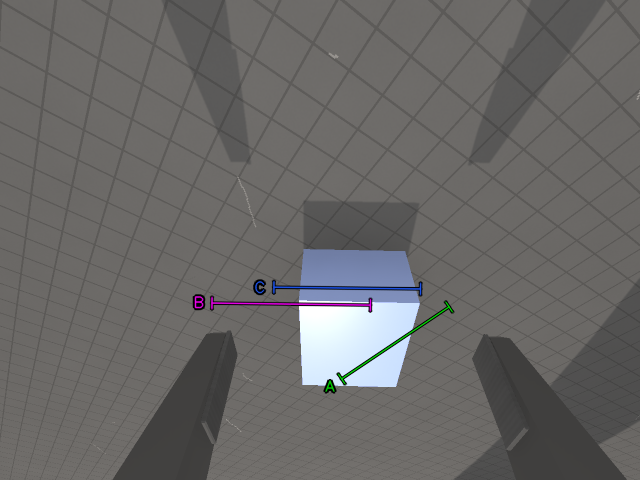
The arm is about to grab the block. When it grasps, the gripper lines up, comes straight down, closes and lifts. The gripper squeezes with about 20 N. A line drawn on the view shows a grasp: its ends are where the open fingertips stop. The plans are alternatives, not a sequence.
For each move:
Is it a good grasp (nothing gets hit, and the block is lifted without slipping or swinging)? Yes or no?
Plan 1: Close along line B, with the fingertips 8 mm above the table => No
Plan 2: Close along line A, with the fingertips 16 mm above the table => No
